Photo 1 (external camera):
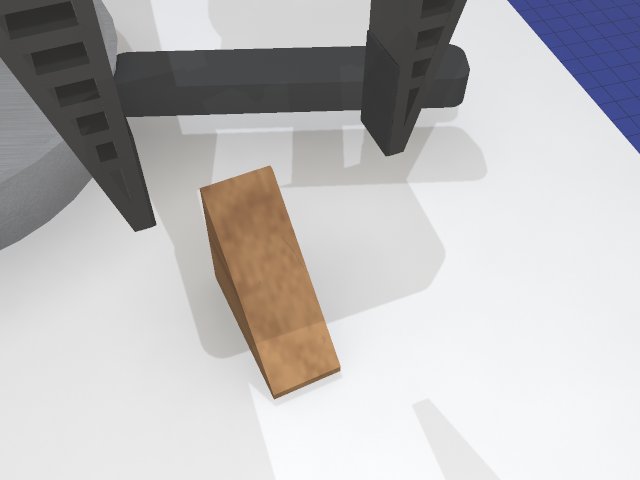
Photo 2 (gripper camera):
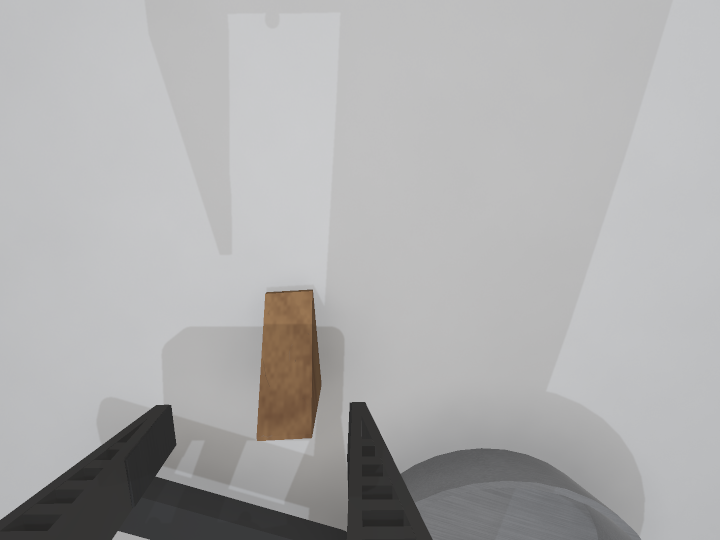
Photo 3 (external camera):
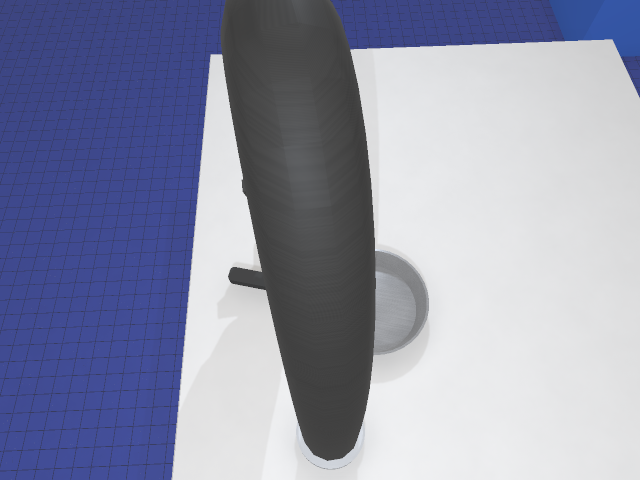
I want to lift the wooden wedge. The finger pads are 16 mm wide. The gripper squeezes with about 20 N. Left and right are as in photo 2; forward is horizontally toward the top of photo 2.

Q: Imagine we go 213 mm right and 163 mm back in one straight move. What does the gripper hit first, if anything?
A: Nothing
